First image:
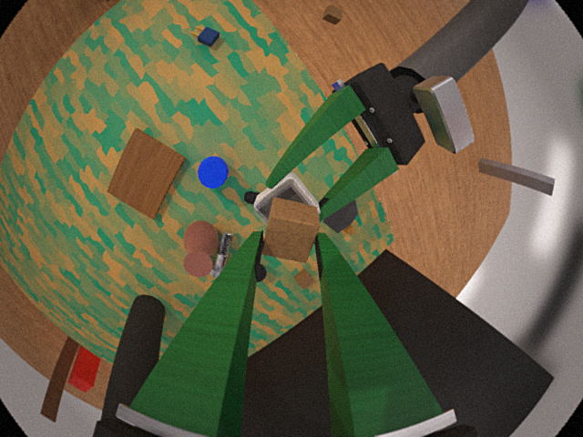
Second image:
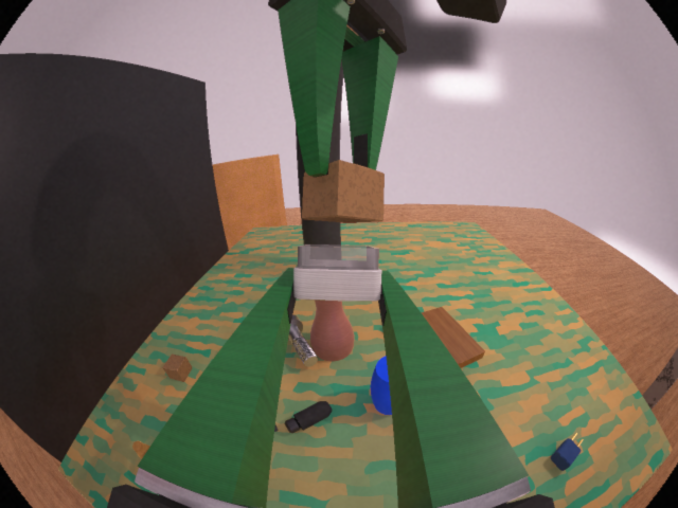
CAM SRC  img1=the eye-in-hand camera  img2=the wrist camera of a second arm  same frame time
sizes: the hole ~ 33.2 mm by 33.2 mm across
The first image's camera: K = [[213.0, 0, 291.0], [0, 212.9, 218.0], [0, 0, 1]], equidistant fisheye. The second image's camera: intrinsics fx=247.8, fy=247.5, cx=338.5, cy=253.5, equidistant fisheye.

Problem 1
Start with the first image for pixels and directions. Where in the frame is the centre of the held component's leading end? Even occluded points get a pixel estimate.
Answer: [290, 219]

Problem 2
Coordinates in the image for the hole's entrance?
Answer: [286, 215]

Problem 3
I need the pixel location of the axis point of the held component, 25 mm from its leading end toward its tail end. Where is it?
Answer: [289, 241]

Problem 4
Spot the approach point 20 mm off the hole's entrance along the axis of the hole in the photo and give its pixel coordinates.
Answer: [286, 229]

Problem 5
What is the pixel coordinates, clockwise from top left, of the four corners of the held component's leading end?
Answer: [274, 197], [315, 206], [304, 239], [266, 232]

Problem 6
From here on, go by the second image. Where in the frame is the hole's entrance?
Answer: [338, 246]

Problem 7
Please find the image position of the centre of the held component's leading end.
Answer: [342, 220]

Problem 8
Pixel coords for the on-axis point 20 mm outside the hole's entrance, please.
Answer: [339, 207]

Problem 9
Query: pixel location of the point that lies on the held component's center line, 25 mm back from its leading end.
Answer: [343, 172]

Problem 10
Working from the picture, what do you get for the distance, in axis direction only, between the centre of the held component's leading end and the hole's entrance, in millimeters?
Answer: 13.1 mm

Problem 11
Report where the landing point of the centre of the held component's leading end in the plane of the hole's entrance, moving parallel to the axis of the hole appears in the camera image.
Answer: [341, 246]

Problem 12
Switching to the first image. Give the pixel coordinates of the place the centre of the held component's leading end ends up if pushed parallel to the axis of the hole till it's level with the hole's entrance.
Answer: [290, 210]

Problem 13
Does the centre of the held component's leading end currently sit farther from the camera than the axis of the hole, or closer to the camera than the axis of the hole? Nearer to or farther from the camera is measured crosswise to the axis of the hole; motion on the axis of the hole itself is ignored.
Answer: closer

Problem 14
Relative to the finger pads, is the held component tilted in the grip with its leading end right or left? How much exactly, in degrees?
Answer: right, 0.5°

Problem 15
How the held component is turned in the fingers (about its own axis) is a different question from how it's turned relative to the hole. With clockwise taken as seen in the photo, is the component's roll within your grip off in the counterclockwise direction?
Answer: No

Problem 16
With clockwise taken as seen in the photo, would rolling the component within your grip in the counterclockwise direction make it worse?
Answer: No
